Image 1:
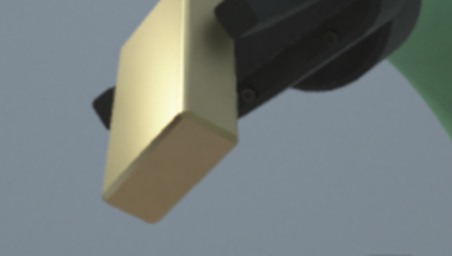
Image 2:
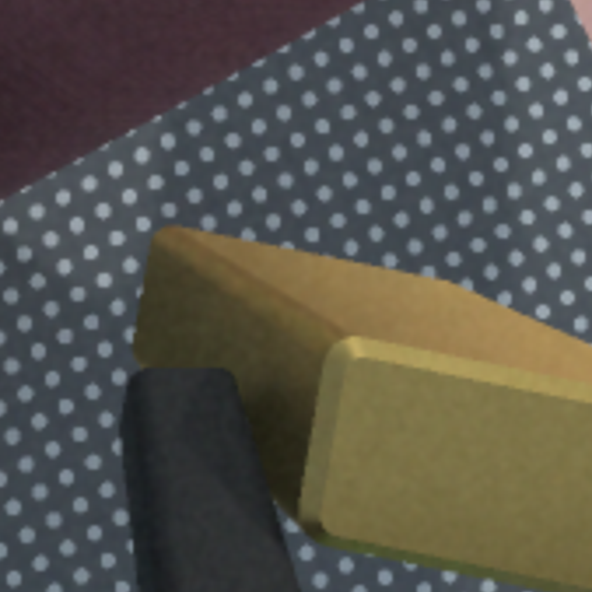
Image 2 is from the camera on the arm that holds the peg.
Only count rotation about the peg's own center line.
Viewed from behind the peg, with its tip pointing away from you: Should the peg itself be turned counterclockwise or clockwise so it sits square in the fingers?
counterclockwise
